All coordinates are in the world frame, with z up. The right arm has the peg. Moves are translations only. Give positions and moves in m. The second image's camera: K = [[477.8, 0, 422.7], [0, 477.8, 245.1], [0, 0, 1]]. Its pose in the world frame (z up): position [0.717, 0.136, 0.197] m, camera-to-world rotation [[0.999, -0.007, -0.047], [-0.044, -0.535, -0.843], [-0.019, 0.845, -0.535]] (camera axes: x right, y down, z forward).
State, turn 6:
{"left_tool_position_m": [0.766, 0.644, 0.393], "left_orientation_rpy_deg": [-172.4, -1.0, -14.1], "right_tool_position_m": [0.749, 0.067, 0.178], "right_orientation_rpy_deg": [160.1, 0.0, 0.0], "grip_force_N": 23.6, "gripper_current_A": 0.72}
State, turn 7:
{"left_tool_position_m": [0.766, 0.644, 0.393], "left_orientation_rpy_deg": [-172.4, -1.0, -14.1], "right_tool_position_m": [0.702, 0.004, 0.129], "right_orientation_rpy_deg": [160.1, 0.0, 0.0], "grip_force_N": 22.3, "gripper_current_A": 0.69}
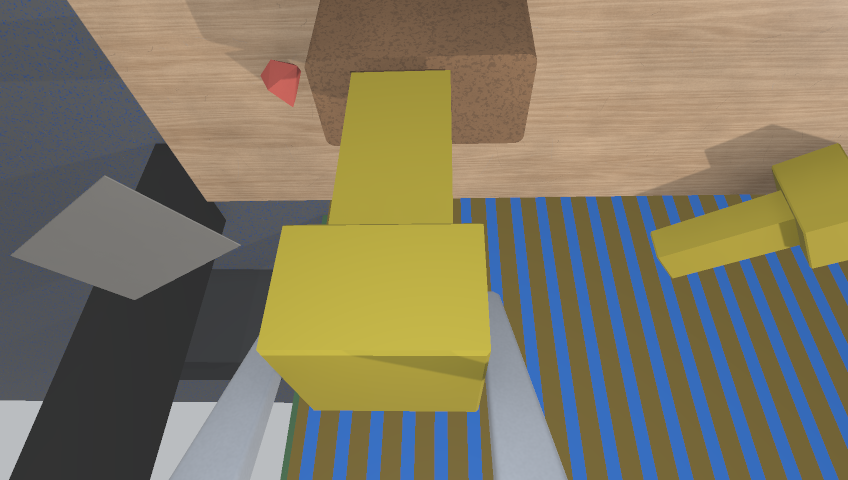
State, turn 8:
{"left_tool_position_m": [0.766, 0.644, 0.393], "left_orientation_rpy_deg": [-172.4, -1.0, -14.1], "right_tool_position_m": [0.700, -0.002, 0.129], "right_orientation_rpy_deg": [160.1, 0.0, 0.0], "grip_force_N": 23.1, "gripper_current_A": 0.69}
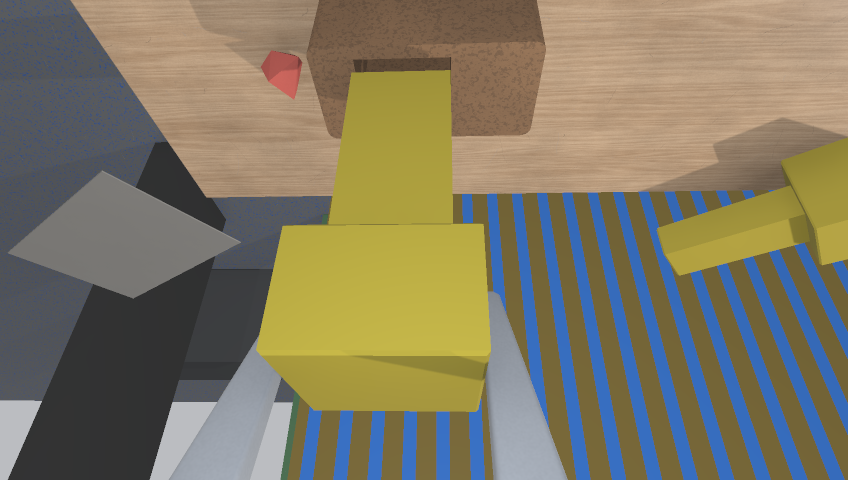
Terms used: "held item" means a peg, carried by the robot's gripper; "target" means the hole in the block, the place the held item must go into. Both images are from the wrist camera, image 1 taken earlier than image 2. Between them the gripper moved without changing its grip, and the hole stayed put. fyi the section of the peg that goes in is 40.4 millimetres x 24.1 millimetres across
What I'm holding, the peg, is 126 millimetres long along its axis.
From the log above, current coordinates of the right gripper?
[0.700, -0.002, 0.129]
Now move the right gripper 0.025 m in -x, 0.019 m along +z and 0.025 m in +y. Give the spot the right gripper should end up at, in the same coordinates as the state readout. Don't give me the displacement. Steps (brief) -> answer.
Now at [0.700, -0.002, 0.129]
Move by [-0.025, 0.025, 0.019]
x: 0.700 - 0.025 = 0.675
y: -0.002 + 0.025 = 0.023
z: 0.129 + 0.019 = 0.148
=> [0.675, 0.023, 0.148]
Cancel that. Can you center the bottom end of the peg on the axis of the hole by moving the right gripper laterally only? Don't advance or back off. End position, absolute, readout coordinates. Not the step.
[0.700, -0.002, 0.129]
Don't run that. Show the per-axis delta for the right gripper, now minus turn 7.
[-0.002, -0.006, 0.000]
